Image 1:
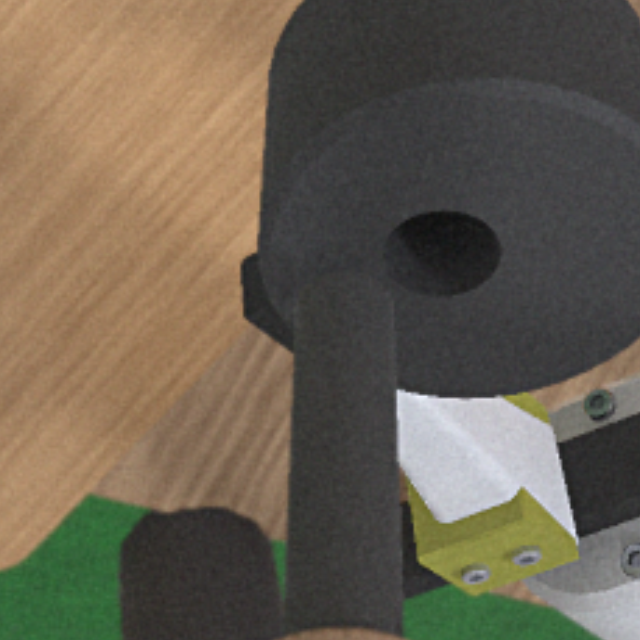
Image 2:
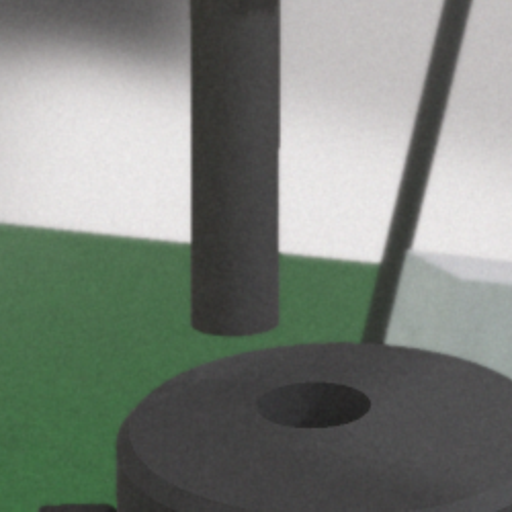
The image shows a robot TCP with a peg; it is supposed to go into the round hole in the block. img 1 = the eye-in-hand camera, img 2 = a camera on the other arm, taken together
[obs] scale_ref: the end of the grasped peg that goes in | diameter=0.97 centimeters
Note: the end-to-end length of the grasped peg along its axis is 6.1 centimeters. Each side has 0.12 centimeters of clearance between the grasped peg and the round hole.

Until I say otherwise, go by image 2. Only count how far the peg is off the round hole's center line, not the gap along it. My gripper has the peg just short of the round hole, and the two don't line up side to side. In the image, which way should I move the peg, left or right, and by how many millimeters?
Right, 8.2 mm

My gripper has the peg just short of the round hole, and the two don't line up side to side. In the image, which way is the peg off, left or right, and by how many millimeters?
Left, 8.2 mm

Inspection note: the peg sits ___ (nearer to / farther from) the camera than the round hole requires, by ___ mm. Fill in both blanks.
Farther from, 5.5 mm
